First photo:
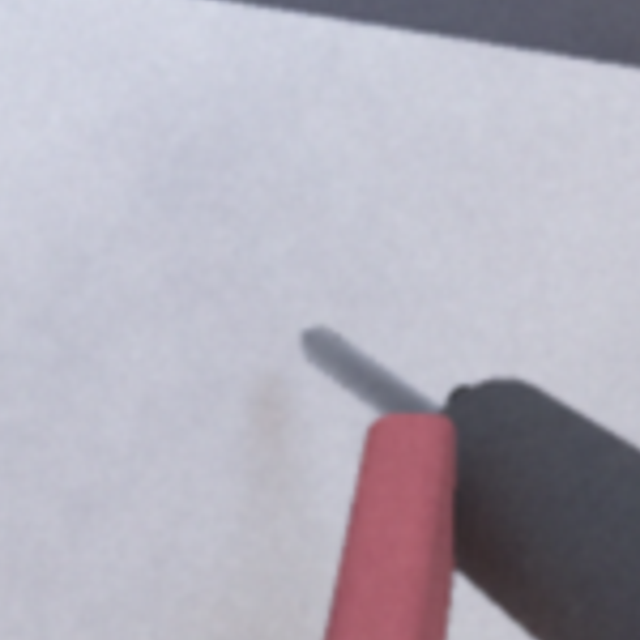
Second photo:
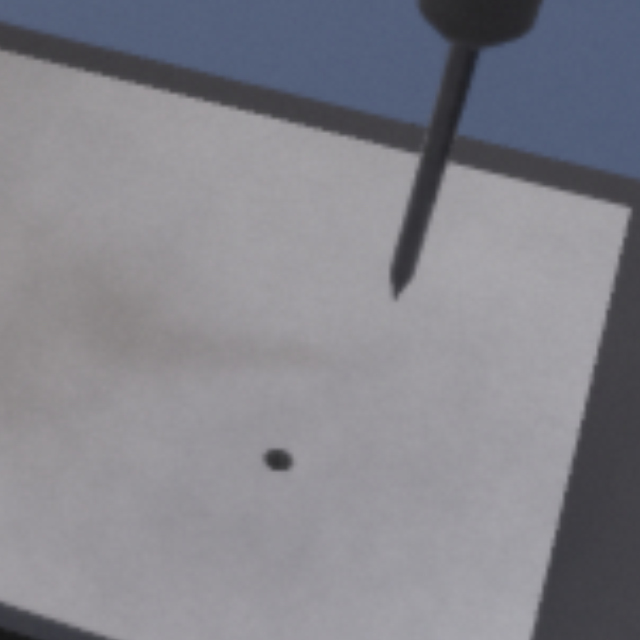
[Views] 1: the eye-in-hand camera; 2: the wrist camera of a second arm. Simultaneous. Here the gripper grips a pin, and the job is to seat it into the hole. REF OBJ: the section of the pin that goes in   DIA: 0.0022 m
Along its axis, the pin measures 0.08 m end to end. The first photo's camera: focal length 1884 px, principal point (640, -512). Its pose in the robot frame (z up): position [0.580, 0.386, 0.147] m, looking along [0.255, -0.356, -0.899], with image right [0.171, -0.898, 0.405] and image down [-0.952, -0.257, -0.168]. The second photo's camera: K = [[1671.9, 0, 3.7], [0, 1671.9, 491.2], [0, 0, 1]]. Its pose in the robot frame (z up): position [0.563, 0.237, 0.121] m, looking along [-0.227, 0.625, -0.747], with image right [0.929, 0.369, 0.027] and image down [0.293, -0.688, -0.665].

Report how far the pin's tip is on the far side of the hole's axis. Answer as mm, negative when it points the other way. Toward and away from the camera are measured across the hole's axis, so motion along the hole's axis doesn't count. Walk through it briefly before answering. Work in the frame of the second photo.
The second photo: leading end at (394, 298), hole at (278, 460)
The first photo: leading end at (302, 332), hole at (462, 404)
Let g be the gap along the axis, d the offset away from the second photo's camera, and s the offset to the right in the second photo
s ≈ 6.2 mm
In the second photo it looks 15.5 mm out along the axis: 0.69 g + 0.72 d - 0.02 s = 15.5
In the first photo it looks -10.4 mm out along the axis: 0.41 g - 0.76 d - 0.51 s = -10.4
Solving: g = 8.1 mm, d = 13.9 mm
Answer: +13.9

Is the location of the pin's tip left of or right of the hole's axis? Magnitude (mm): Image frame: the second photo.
right, 6.2 mm

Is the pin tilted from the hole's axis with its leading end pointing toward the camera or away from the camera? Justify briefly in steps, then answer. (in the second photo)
If it were straight, the pin would be seen about 50° from end-on
It's seen about 46° from end-on
Its back end leans 50 - 46 = 4° toward the camera, so its leading end points away from the camera
Answer: away
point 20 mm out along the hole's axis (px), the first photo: (574, 498)
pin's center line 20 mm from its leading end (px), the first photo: (420, 419)
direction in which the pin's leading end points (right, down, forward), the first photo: [-0.46, 0.16, 0.87]
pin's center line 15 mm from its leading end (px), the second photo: (432, 163)
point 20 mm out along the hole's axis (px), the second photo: (318, 279)
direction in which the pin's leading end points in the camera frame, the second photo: [-0.01, 0.61, 0.79]
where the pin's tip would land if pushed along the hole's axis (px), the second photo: (376, 366)
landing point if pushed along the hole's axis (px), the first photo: (271, 303)

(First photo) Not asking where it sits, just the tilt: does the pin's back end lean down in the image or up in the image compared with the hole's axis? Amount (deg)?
0°
